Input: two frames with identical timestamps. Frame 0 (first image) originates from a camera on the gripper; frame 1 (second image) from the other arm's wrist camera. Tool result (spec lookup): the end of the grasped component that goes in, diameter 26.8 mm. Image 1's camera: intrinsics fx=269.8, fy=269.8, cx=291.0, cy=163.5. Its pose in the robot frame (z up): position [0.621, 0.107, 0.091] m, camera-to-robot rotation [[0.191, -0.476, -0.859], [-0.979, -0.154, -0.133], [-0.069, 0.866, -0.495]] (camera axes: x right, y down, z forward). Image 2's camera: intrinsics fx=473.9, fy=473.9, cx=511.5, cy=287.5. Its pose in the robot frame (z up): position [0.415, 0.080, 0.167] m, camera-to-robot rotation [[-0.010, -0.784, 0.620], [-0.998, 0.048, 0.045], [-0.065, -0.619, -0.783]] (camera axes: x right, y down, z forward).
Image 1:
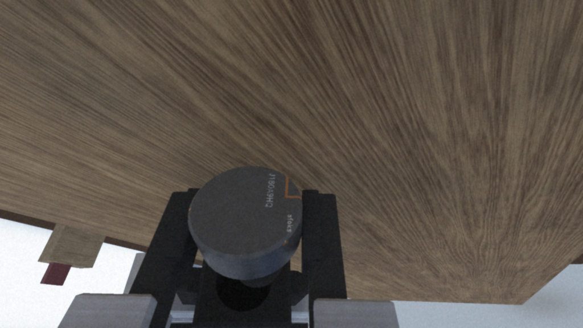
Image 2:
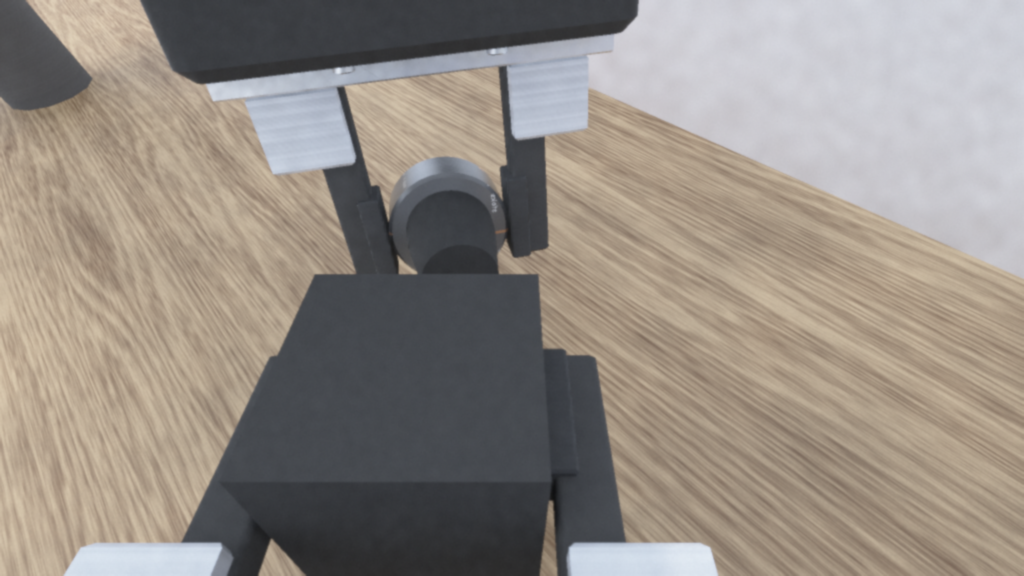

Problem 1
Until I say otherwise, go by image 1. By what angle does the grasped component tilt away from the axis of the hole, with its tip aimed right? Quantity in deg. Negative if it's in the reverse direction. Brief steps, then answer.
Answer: Tip at [258, 263]
30 mm back along its center line: [250, 226]
If it were straight, that would be at [267, 236]
The difference has a component of 19.2 px left
At about 2.79 px/mm, that's 19.2 / 2.79 = 6.9 mm
Its back end leans asin(6.9 / 30) = 13° that way, so its tip points right
=> 13
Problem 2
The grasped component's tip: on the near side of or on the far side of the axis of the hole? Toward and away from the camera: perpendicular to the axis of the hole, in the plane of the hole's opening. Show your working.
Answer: Image 1: tip at [258, 263], hole at [244, 280]
Image 2: tip at [460, 278], hole at [432, 332]
Let g be the gap along the axis, d the offset away from image 1's camera, and s the offset to the right in image 1
s ≈ 4.1 mm
In image 1 it looks 7.9 mm out along the axis: 0.25 g + 0.97 d - 0.05 s = 7.9
In image 2 it looks 15.1 mm out along the axis: 0.75 g - 0.59 d + 0.28 s = 15.1
Solving: g = 20.9 mm, d = 3.0 mm
=> far side
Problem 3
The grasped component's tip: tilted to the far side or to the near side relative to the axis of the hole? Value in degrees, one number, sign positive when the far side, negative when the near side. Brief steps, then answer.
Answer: Tip at [258, 263]
30 mm back along its center line: [250, 226]
If it were straight, that would be at [267, 236]
The difference has a component of 6.6 px to the far side
At about 2.64 px/mm, that's 6.6 / 2.64 = 2.5 mm
Its back end leans asin(2.5 / 30) = 5° that way, so its tip points to the near side
=> -5
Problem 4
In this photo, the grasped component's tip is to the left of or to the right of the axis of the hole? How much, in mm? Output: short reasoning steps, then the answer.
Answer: Tip at [258, 263], hole at [244, 280]
Gap along the axis ≈ 20.9 mm
Pushed straight in, it lands at [254, 276]
Its miss has a component of 8.3 px right
Scale that way ≈ 2.01 px/mm
Offset = 8.3 / 2.01 = 4.1 mm
=> 4.1 mm right
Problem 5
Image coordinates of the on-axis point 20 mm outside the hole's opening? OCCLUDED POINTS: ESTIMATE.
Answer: [247, 268]
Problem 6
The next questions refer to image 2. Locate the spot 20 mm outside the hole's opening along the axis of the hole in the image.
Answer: [442, 275]
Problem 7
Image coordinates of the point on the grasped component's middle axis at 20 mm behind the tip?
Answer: [452, 242]
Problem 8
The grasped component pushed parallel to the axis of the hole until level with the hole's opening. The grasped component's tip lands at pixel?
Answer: [453, 337]
